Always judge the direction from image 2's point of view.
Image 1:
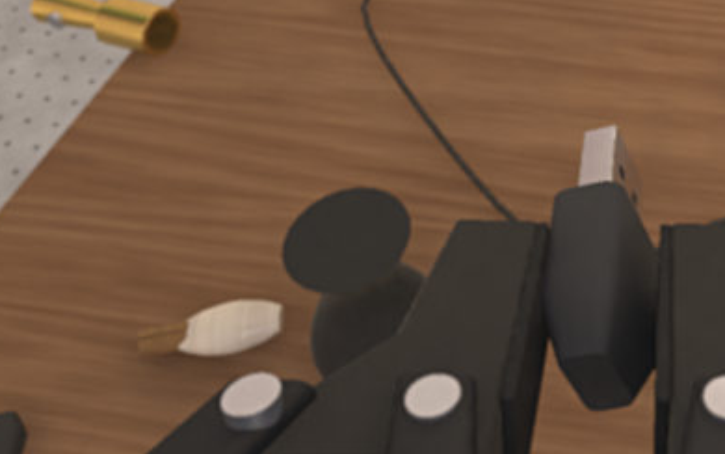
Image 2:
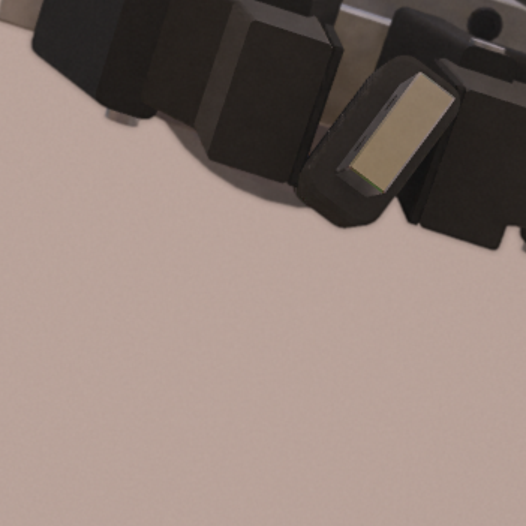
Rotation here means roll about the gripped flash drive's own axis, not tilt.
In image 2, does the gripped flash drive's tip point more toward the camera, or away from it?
Toward
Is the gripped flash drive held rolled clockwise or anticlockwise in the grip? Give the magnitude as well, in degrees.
Clockwise, 19.2°
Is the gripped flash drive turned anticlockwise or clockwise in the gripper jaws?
Clockwise
